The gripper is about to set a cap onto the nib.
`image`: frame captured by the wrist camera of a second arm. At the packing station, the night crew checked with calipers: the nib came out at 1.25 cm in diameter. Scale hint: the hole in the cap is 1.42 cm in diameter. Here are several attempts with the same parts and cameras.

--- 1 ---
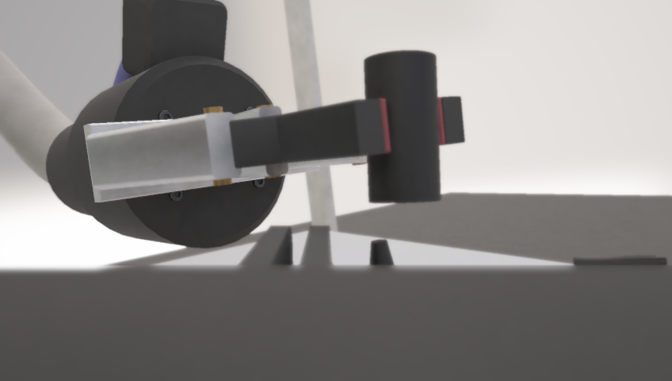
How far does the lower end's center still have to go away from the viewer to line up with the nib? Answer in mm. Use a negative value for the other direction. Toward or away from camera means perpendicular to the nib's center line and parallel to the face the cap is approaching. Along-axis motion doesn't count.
-4.2

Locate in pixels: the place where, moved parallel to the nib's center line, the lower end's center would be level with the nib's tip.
(408, 234)

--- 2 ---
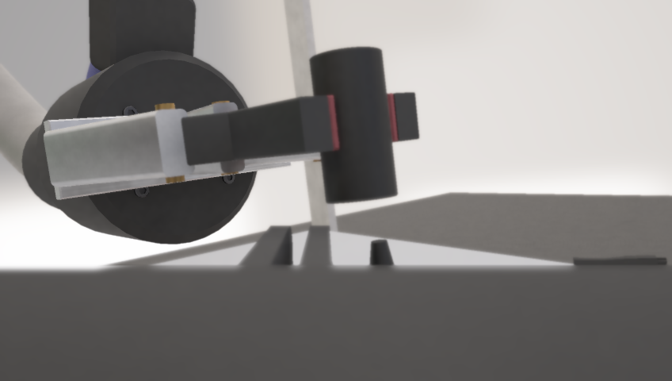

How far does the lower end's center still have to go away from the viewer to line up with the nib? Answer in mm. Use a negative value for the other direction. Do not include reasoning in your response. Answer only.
-2.7

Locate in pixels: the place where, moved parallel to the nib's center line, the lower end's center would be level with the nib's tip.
(366, 240)

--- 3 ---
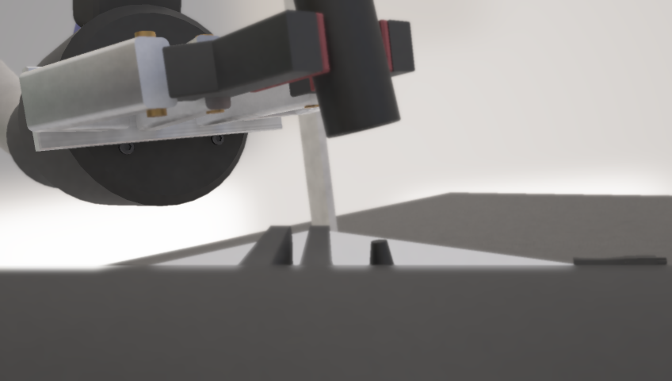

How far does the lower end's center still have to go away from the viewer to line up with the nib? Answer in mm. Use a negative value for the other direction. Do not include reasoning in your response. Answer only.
1.6

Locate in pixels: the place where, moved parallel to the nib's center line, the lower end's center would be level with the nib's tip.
(376, 242)

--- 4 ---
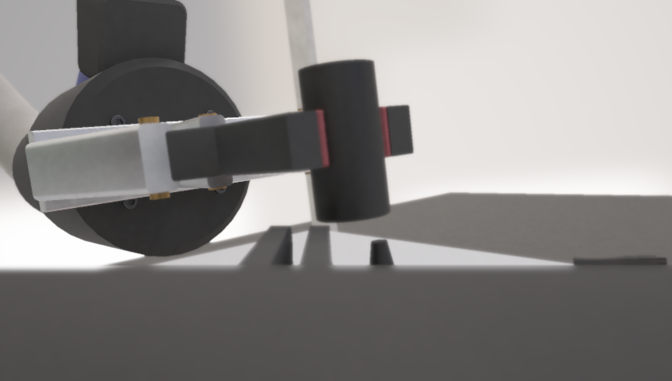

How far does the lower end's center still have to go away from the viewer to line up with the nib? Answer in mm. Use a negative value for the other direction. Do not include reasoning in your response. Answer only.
1.6

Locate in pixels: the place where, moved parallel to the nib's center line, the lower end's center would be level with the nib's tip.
(356, 244)

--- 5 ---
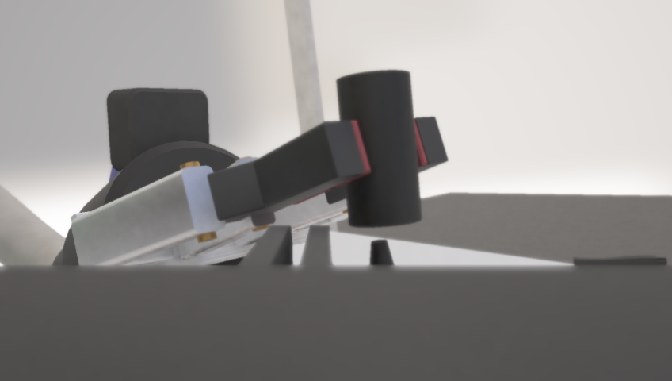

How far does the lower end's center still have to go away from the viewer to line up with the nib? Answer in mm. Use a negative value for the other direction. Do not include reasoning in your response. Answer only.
-1.0

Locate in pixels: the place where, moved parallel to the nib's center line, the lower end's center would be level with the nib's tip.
(387, 239)

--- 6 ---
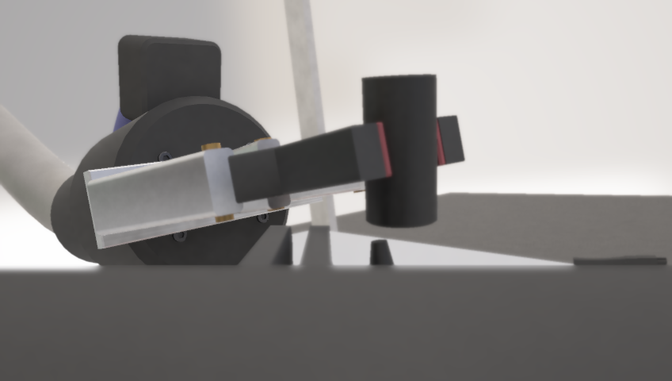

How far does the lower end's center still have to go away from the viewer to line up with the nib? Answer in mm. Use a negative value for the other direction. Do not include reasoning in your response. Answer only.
-5.2

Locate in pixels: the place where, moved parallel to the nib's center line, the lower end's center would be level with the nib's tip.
(402, 234)

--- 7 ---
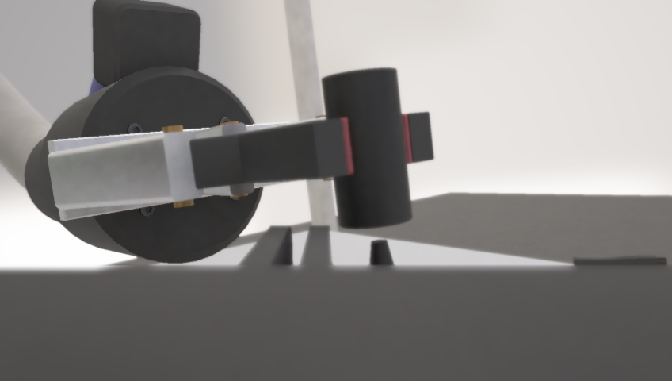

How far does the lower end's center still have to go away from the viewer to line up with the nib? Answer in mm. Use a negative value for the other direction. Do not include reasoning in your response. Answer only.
0.2

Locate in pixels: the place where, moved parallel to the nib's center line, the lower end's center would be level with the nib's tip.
(377, 241)

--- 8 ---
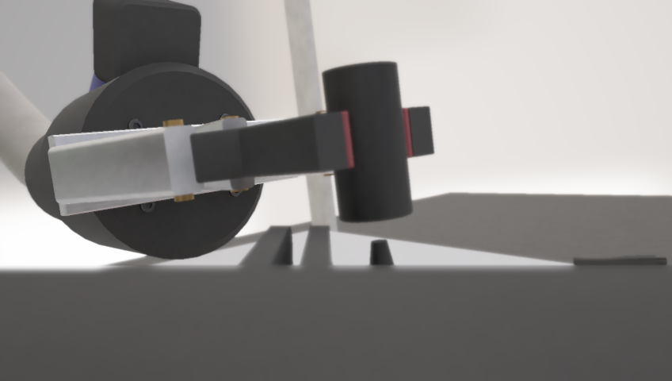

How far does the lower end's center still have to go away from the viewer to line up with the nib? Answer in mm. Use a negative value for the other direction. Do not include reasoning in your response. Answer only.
0.0

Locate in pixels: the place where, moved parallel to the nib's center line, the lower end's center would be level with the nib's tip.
(378, 240)
